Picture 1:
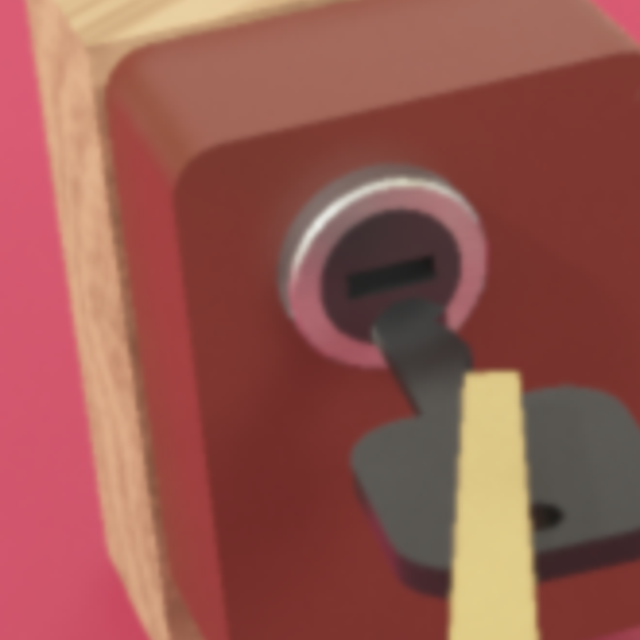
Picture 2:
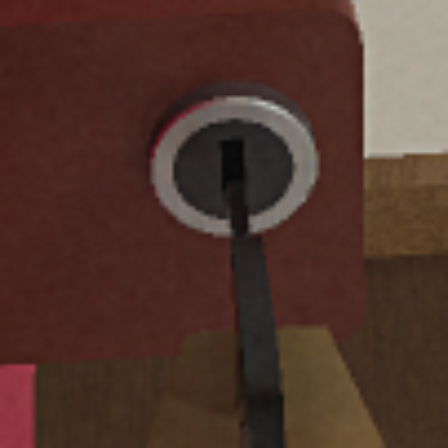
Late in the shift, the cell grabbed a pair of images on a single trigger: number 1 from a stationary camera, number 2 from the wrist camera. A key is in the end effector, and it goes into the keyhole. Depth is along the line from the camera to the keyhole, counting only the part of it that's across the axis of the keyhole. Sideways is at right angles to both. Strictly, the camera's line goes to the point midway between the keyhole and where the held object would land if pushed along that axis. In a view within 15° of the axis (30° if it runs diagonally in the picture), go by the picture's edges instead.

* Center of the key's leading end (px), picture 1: [405, 308]
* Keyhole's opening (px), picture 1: [391, 277]
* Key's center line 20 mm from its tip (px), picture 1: [469, 416]
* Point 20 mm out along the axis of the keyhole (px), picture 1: [470, 380]
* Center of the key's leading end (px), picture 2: [235, 197]
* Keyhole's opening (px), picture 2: [233, 170]
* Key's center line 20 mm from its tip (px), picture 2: [249, 312]
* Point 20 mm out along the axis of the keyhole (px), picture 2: [242, 289]
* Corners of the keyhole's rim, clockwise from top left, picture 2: [220, 139], [243, 138], [246, 200], [223, 201]
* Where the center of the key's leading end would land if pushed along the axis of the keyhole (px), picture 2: [232, 164]
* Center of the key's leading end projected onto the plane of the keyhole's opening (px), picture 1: [383, 279]

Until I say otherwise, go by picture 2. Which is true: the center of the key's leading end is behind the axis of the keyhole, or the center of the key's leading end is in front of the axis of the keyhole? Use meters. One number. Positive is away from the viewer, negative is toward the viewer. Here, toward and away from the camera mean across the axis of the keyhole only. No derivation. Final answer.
-0.0007

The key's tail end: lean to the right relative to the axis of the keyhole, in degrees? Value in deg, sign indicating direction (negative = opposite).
+1.3

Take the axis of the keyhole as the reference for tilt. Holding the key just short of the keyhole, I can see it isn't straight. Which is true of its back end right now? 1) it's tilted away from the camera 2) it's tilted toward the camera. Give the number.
2

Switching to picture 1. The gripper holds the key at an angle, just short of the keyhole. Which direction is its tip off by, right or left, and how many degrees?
Right, 3.3 degrees

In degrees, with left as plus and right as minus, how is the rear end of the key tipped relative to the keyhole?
+3.3°

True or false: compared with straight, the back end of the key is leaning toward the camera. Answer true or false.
true

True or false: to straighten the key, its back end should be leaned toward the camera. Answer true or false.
false
